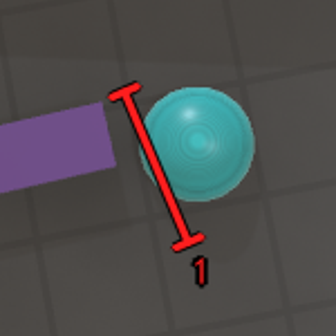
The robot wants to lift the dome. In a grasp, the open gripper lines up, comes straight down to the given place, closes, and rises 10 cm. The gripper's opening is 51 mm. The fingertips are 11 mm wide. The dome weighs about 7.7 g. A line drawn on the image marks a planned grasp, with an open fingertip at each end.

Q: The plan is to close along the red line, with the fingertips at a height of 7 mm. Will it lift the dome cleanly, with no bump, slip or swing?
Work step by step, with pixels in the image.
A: Open fingertips: (124, 91) and (188, 242)
Way in: clear.
The fingers overlap it by 9 mm from their tips.
They meet a corner or a slope.
That's too steep for friction to hold.
Answer: No.
